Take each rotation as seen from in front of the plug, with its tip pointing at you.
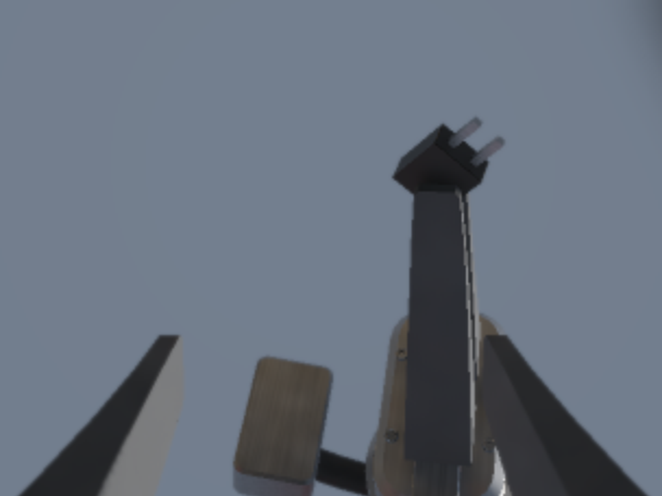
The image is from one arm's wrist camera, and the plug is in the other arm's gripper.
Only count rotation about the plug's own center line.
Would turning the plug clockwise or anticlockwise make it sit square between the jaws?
Anticlockwise
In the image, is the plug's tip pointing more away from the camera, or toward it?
Toward
